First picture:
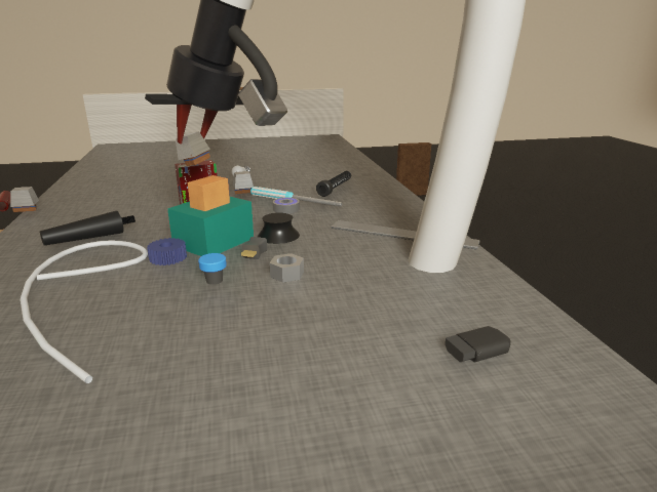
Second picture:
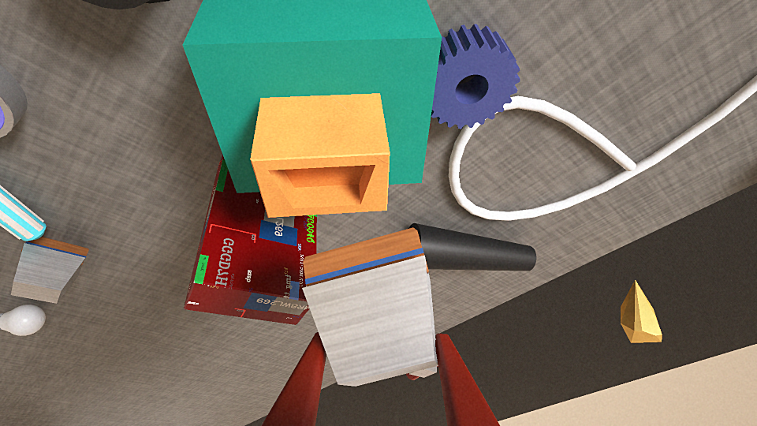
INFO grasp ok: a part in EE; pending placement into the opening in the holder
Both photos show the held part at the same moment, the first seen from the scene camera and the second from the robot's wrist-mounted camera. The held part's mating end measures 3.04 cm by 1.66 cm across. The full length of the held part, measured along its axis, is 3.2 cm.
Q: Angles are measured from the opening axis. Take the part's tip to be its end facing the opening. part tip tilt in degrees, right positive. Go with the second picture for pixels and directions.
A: -8
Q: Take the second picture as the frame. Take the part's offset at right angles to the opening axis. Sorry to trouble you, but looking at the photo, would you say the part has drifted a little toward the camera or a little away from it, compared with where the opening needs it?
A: away
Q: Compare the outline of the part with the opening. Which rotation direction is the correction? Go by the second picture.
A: Clockwise
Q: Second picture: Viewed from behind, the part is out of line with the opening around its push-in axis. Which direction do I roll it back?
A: Clockwise
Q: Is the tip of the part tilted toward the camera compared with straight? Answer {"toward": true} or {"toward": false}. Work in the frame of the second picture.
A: {"toward": true}
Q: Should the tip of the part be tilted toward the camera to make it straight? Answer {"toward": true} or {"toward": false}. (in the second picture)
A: {"toward": false}
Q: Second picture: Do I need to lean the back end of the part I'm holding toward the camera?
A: Yes.
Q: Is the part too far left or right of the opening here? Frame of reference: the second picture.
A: right
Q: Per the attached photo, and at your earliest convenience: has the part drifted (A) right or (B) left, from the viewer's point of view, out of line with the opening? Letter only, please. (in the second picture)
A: A
